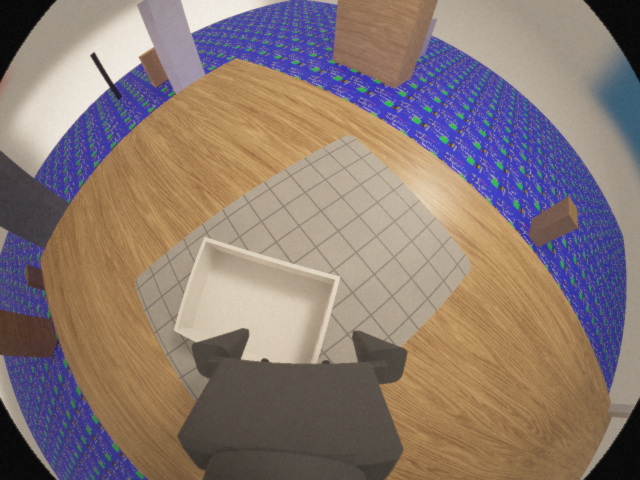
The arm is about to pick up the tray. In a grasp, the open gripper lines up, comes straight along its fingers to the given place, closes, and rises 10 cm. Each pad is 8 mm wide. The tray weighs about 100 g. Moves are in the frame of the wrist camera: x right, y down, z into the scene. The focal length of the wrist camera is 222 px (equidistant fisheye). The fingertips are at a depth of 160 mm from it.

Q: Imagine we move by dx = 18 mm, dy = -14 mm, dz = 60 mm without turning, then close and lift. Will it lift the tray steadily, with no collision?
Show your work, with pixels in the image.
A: Open fingertips: (283, 297) and (362, 297)
Their height above the table: 20 mm
Way in: clear.
The fingers overlap it by 20 mm from their tips.
Width at the pads: 7 mm
Once gripped, the pads press on it head-on.
Weight: about 100 g
Center of mass: (255, 308)
The pads can hold that.
Answer: Yes.

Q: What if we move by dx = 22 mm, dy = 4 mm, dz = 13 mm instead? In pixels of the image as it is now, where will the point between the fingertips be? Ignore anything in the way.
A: (328, 333)

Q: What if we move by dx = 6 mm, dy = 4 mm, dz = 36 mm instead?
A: (310, 323)
